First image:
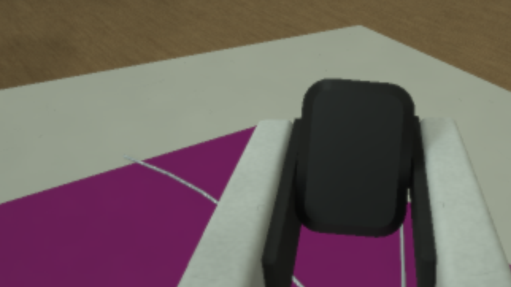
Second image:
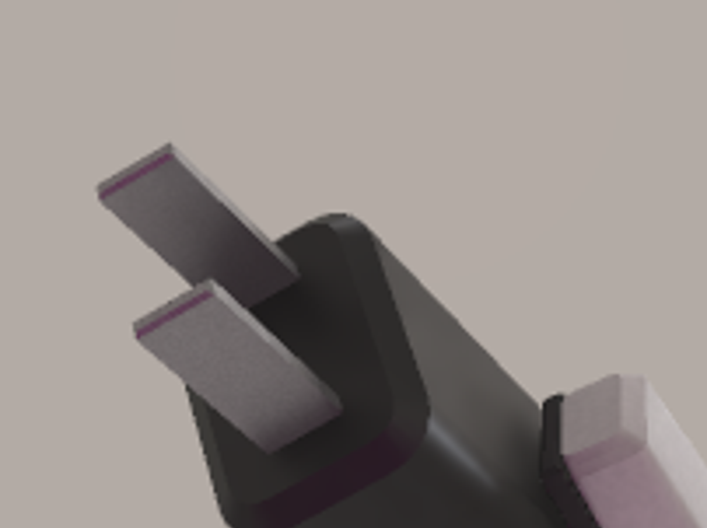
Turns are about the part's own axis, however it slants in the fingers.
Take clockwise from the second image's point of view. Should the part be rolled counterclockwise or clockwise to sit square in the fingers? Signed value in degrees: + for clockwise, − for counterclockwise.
6
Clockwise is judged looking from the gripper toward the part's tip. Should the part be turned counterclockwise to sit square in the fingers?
Yes
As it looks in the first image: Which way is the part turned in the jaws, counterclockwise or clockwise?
Clockwise
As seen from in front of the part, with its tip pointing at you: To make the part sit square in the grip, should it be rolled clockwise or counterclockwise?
Clockwise
